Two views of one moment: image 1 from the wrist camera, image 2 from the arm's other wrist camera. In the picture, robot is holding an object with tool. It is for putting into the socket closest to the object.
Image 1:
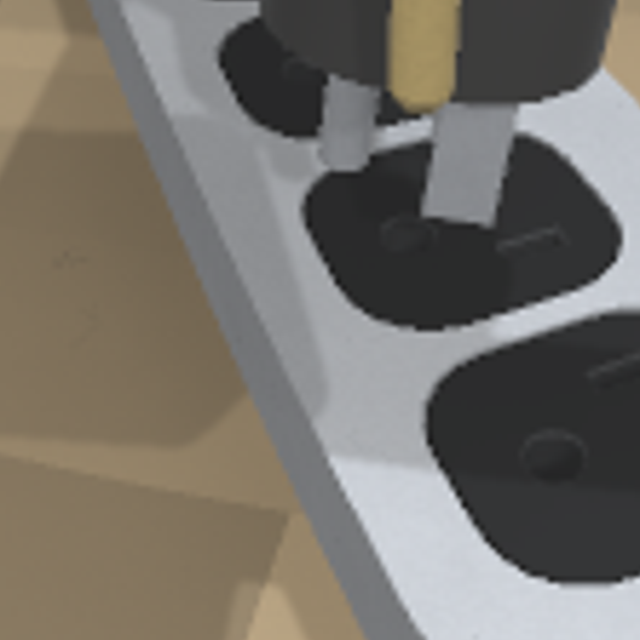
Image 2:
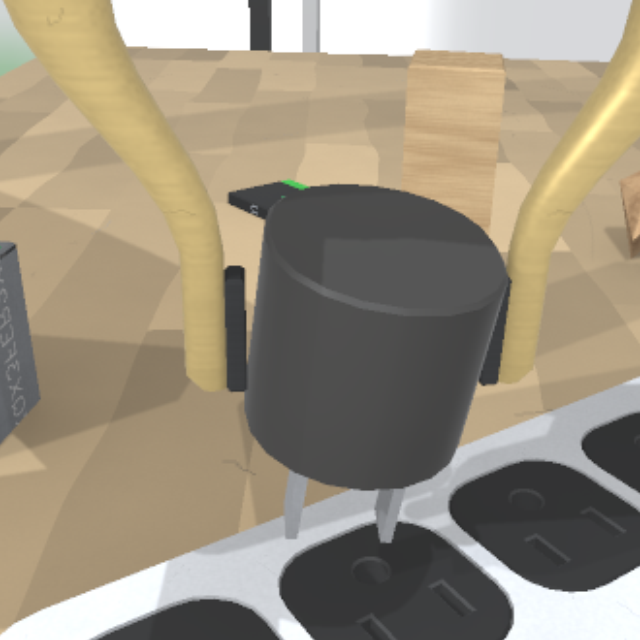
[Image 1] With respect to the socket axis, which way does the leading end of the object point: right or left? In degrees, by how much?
7.8 degrees left
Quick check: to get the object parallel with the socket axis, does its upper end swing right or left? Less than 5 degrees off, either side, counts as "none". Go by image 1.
left
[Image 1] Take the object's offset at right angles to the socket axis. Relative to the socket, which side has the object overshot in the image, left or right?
Left
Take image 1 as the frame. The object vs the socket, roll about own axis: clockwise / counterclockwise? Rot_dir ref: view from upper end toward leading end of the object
clockwise
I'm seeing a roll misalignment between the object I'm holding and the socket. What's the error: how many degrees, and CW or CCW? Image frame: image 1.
27.6° CW
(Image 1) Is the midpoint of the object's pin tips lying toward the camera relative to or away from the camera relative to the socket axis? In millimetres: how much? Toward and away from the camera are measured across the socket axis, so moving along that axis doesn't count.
8.3 mm toward
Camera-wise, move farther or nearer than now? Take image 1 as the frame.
Farther
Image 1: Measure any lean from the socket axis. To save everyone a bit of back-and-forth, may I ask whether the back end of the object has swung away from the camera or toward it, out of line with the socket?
Away
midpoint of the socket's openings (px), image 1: (460, 219)
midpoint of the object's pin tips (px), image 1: (404, 171)
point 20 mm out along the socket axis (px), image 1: (467, 65)
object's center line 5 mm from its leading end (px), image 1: (412, 127)
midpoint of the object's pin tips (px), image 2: (333, 498)
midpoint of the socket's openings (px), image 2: (394, 593)
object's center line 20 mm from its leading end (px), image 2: (356, 385)
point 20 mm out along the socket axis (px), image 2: (402, 479)
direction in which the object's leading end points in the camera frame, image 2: [-0.17, 0.82, 0.55]
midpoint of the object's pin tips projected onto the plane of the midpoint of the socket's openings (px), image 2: (331, 572)
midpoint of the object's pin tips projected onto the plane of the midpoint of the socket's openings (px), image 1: (403, 272)
